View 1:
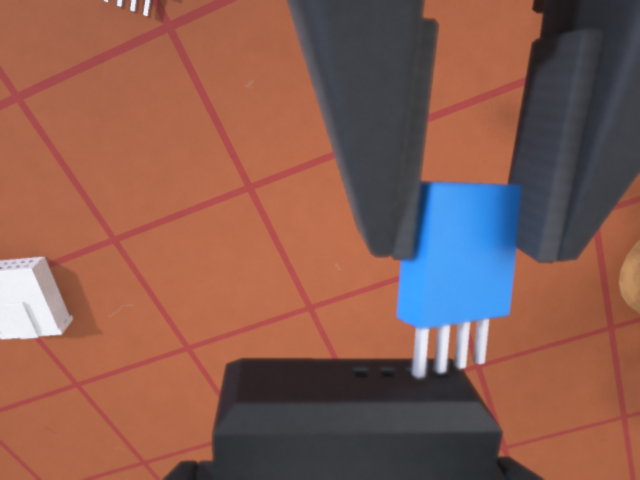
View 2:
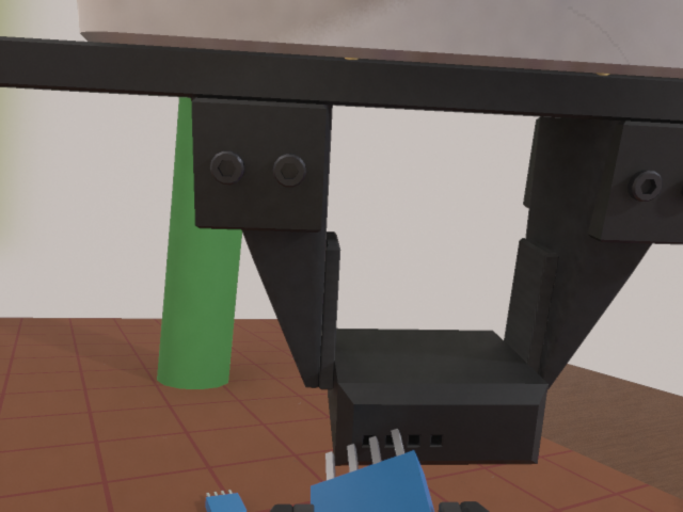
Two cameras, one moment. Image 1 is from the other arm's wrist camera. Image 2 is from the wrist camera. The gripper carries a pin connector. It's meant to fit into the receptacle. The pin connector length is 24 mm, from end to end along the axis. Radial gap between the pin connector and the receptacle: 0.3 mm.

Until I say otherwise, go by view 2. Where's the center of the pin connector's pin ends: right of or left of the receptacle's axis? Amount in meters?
Left, 0.0060 m

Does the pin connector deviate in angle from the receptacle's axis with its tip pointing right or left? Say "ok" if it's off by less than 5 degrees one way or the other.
ok

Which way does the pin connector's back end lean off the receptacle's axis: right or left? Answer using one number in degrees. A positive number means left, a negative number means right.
3

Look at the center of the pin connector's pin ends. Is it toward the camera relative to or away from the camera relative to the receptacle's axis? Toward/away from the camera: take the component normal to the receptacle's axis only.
Toward

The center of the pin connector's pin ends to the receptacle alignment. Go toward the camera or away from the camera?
Away

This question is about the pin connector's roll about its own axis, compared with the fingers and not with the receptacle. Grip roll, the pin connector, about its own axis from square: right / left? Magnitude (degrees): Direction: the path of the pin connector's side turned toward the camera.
Left, 24 degrees

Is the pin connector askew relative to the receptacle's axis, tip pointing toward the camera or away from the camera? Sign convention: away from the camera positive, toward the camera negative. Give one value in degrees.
-8

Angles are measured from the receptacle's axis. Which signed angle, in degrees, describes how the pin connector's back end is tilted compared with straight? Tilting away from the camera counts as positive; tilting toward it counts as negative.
+8°

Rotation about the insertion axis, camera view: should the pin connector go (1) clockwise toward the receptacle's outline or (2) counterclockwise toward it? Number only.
1

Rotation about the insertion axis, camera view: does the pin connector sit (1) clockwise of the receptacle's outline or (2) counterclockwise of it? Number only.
2
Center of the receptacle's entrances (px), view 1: (402, 372)
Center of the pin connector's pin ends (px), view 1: (449, 368)
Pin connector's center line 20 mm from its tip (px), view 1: (463, 214)
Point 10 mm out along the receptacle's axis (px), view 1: (410, 301)
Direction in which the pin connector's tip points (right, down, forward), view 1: [-0.05, 0.99, 0.15]
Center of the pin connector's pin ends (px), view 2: (362, 443)
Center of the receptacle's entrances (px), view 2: (402, 441)
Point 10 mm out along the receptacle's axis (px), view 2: (417, 483)
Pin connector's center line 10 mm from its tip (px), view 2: (369, 497)
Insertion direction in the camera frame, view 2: [-0.07, -0.21, 0.98]
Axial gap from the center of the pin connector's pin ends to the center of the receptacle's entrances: 0.0006 m
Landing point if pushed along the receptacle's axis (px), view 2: (362, 441)
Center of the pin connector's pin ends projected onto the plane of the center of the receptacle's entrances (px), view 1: (449, 372)

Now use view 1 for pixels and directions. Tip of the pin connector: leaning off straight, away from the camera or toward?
Toward

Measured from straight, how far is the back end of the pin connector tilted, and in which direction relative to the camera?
9°, away from the camera

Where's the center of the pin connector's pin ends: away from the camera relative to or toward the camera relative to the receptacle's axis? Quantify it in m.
Away, 0.0022 m

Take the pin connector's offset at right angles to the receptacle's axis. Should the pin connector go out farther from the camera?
No

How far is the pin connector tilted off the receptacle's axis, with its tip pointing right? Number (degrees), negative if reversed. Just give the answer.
3

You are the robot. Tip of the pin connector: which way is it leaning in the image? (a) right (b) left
a
